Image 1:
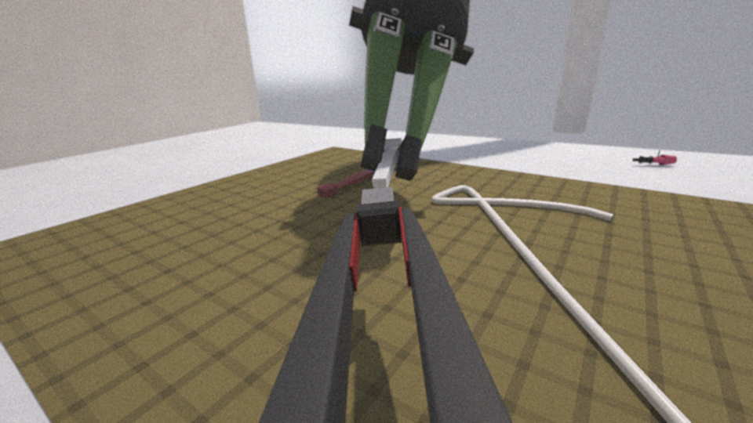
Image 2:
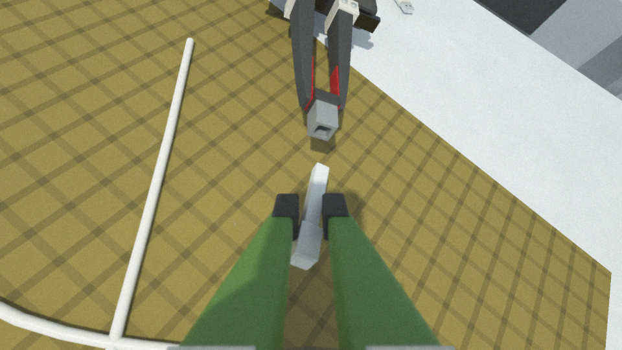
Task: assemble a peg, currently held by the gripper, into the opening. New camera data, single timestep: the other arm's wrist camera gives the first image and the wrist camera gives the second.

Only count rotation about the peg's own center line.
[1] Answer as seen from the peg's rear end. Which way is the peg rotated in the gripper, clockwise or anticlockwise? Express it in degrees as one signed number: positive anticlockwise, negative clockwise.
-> -25.1

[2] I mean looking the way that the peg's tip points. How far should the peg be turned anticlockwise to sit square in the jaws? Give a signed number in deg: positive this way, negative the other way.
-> 25.1
